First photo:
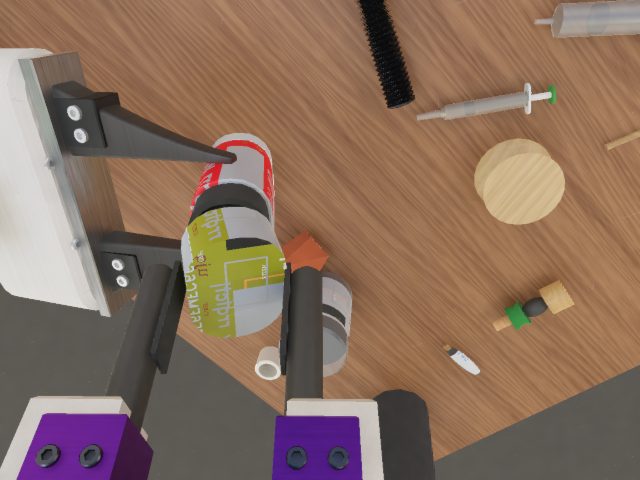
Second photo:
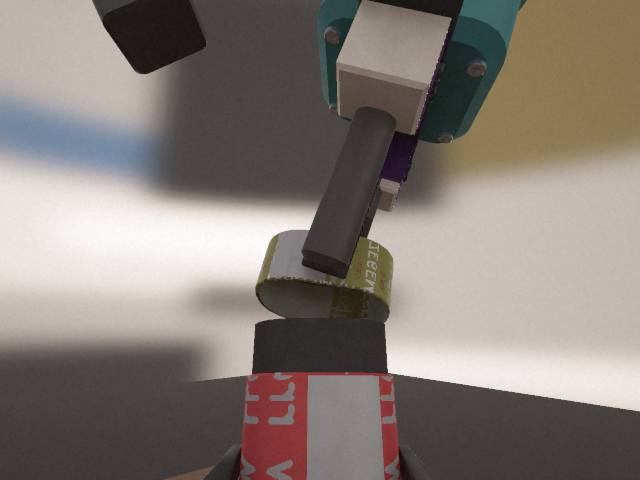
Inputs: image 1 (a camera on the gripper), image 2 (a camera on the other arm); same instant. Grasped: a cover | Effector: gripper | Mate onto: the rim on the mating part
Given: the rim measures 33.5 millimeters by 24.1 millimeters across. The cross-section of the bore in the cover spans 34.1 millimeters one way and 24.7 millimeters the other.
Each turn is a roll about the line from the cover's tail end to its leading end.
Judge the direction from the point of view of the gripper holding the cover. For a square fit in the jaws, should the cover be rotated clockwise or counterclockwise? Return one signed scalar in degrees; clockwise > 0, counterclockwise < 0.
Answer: -2
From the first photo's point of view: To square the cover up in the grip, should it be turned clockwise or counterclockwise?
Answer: Counterclockwise
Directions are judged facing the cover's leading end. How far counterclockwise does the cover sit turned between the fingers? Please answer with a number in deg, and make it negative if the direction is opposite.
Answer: 2
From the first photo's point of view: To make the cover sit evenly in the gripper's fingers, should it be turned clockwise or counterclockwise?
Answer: Counterclockwise
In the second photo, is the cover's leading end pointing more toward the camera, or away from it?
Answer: Toward
